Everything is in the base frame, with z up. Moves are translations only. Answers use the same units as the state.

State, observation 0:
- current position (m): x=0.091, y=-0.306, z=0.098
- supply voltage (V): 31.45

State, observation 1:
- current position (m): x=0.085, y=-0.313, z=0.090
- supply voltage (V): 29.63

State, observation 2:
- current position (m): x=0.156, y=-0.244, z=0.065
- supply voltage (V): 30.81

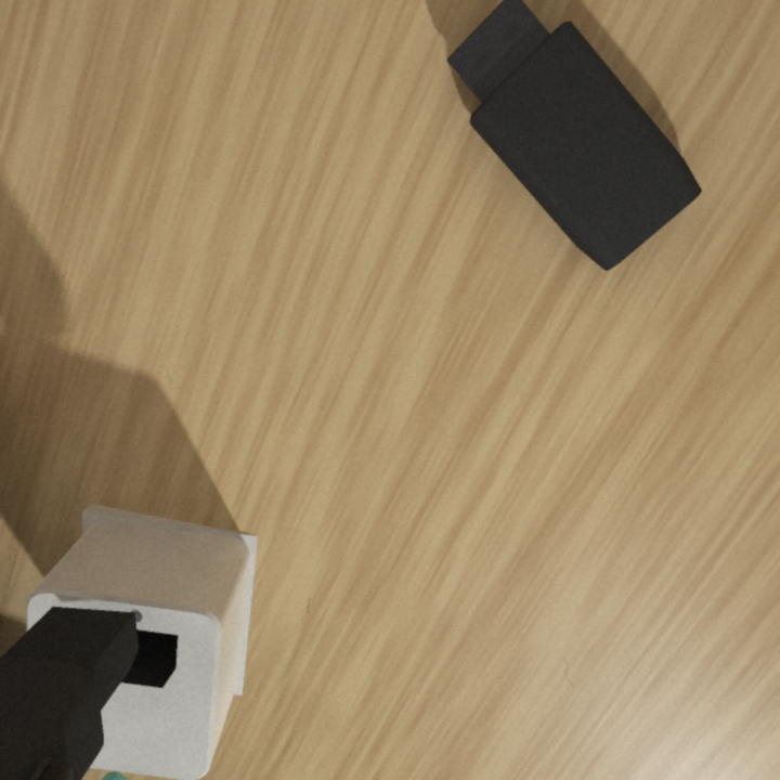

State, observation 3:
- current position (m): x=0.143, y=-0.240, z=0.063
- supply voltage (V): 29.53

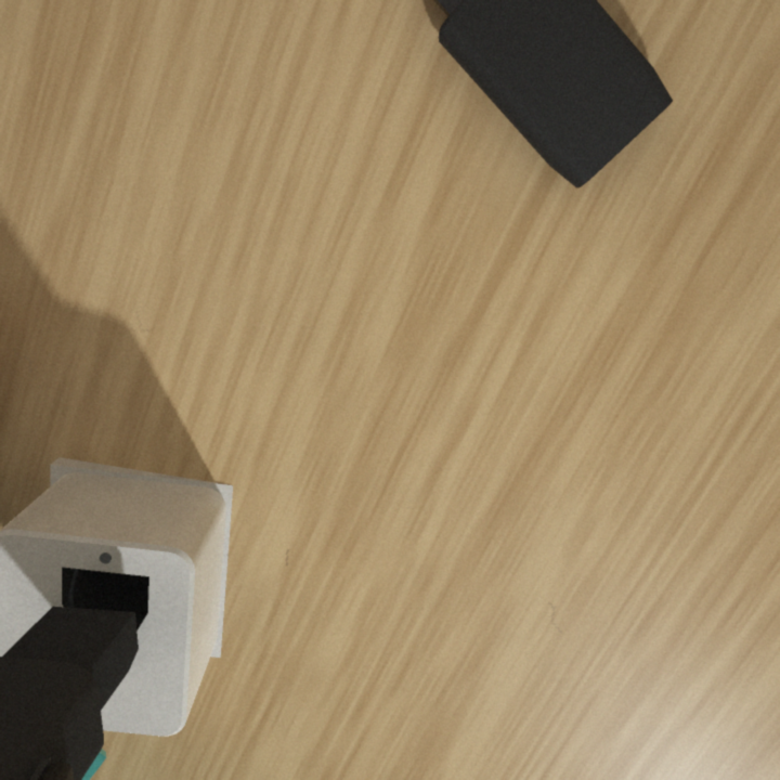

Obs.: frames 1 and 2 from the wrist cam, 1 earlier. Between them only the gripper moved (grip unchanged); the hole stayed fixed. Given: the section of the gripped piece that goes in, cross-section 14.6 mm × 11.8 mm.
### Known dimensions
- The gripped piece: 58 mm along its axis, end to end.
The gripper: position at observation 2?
x=0.156, y=-0.244, z=0.065
